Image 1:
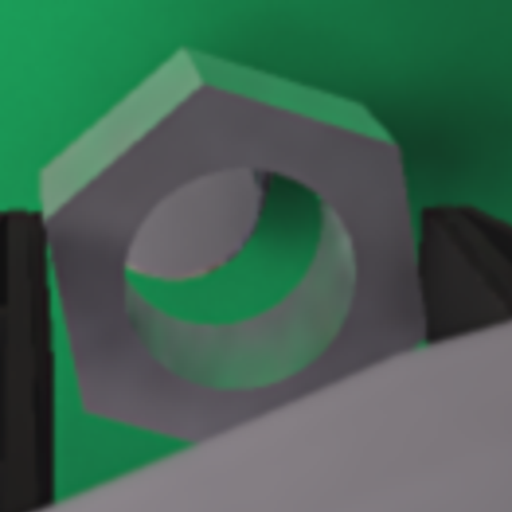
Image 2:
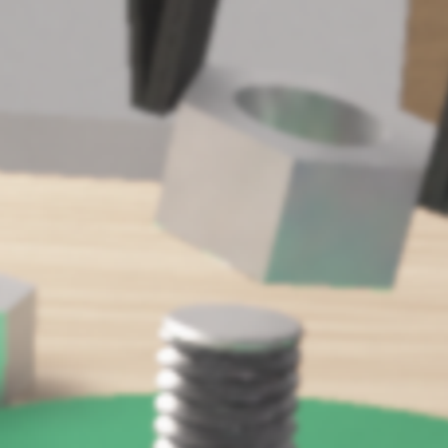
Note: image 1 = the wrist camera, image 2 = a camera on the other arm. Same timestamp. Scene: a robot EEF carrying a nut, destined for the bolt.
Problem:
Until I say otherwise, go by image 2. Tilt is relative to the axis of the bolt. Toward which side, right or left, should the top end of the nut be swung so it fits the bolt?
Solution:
left

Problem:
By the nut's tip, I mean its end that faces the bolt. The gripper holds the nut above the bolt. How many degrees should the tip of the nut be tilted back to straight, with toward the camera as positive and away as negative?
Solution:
+9°

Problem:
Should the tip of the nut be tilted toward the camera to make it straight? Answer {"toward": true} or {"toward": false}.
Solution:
{"toward": true}

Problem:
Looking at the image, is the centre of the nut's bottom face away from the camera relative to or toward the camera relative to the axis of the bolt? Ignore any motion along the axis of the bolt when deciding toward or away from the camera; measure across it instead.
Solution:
toward

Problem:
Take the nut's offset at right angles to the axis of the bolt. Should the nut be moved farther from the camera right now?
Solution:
Yes

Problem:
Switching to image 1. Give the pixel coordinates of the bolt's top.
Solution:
(171, 192)

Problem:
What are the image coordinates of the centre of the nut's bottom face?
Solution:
(218, 226)

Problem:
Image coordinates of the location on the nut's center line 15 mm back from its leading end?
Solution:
(237, 274)

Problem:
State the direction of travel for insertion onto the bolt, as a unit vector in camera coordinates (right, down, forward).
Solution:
[0.20, -0.06, 0.98]

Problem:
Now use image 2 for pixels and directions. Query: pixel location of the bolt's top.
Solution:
(233, 320)

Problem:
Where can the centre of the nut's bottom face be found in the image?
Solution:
(281, 234)

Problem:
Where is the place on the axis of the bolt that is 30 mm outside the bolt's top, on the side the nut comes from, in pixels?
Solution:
(248, 99)

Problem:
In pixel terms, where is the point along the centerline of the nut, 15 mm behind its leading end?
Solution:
(308, 129)

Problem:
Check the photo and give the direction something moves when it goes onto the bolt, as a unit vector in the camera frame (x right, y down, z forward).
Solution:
[-0.08, 0.99, 0.11]

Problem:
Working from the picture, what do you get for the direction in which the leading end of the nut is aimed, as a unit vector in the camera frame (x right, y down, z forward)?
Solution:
[-0.25, 0.93, 0.25]

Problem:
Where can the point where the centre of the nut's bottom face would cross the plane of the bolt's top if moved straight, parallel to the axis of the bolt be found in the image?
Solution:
(275, 329)

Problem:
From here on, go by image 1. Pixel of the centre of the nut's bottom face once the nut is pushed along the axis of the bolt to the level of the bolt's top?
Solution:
(228, 203)
